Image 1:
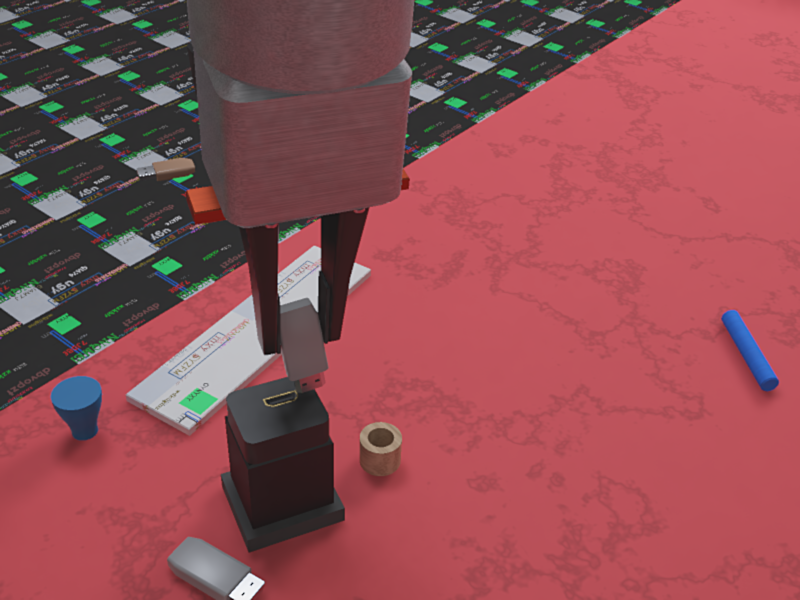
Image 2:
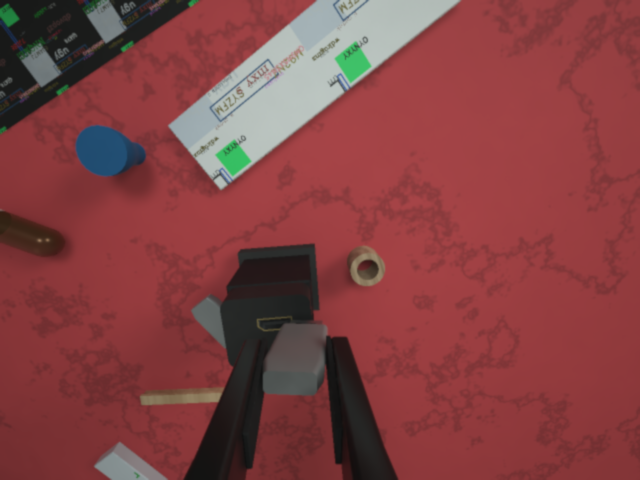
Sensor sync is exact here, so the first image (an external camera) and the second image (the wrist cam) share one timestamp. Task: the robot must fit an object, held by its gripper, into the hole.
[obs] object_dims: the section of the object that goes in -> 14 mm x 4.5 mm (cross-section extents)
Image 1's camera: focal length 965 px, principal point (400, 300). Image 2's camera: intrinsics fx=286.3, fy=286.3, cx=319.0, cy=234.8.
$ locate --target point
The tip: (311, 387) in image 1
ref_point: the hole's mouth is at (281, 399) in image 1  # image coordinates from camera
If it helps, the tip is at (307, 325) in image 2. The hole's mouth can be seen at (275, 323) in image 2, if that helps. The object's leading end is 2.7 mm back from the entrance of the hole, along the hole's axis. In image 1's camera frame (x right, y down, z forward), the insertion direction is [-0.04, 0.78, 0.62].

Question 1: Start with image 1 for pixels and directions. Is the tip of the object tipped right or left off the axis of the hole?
right
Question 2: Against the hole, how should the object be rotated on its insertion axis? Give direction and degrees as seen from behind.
Anticlockwise 4°
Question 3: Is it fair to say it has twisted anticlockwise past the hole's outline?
No
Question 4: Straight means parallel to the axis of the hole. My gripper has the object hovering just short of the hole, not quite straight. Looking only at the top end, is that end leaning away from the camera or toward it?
Away from the camera.
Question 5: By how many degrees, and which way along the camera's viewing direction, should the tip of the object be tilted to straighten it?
8° away from the camera
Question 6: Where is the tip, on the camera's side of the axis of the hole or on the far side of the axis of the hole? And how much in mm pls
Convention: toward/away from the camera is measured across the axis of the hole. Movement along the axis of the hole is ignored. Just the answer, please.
far side, 4.1 mm
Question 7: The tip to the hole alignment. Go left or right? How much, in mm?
left, 13.7 mm
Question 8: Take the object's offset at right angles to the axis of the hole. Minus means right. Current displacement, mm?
-13.7 mm
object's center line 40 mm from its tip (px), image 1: (295, 314)
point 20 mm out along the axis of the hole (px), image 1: (279, 366)
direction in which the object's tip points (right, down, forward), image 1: [0.13, 0.85, 0.52]
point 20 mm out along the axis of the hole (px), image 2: (269, 351)
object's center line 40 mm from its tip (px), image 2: (292, 374)
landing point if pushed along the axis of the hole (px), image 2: (307, 322)
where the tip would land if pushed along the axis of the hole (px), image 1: (311, 391)
